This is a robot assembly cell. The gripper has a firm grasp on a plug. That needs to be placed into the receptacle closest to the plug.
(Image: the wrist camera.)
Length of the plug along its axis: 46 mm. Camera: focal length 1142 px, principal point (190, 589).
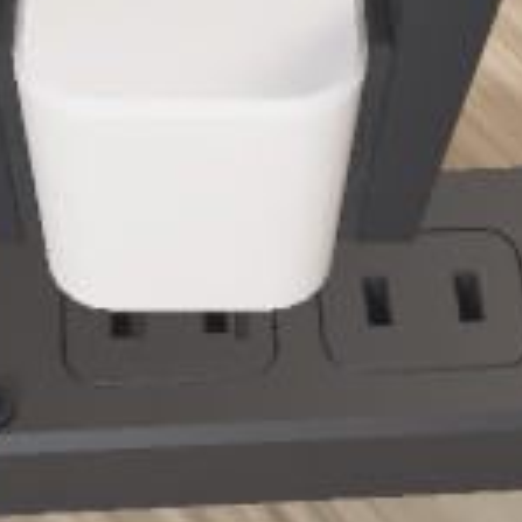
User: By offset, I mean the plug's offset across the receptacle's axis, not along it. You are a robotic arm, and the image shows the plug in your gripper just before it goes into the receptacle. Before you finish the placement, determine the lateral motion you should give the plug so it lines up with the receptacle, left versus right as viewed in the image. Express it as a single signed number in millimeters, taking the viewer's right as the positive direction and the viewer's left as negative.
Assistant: -2.9 mm
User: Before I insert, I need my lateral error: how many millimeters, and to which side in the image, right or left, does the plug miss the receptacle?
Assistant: 2.9 mm, right
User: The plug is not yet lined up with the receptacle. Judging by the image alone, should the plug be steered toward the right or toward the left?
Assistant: Toward the left
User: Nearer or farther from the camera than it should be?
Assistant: nearer
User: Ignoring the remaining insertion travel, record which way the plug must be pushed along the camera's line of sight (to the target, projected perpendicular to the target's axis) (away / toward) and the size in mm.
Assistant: Away, 10.7 mm
